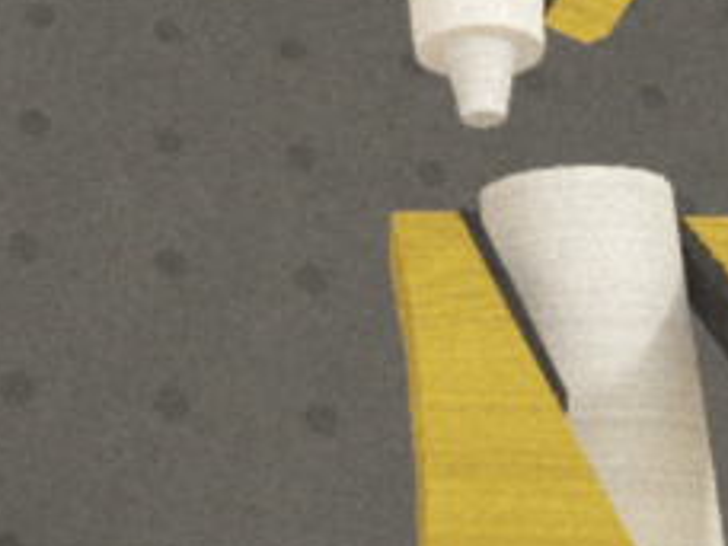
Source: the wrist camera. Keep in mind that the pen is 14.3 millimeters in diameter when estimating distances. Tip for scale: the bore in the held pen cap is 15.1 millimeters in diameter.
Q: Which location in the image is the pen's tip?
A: (483, 118)
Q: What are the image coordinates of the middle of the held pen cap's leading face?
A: (573, 190)
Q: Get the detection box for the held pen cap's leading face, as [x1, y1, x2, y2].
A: [480, 165, 669, 212]
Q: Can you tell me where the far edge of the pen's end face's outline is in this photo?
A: (484, 127)
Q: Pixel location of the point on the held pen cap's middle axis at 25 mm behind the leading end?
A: (605, 461)
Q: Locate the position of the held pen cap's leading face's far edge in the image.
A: (573, 211)
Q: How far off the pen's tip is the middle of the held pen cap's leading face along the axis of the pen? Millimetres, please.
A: 6 mm
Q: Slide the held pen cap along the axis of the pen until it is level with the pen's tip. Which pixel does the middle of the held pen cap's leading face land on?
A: (567, 128)
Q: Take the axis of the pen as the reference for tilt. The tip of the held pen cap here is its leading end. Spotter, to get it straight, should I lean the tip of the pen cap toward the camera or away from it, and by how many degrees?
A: Away from the camera, 6°
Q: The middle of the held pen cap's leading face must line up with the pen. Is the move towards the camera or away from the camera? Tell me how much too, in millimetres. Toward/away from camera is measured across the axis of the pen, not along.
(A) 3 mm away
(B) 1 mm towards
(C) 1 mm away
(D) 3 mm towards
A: D
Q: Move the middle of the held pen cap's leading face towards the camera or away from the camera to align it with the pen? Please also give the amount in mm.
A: Towards, 3 mm
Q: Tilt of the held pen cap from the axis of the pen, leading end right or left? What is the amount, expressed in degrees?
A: Left, 1 degree
